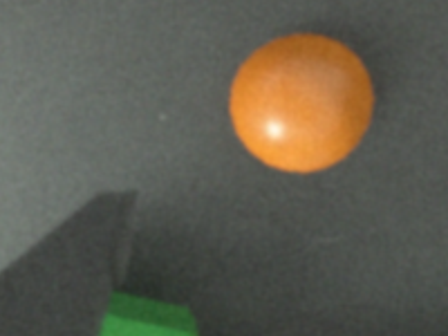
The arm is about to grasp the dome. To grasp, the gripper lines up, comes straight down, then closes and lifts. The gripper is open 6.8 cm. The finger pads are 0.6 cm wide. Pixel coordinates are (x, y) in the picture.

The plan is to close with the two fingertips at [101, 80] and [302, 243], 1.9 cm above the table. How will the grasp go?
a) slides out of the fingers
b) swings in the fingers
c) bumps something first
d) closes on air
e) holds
d
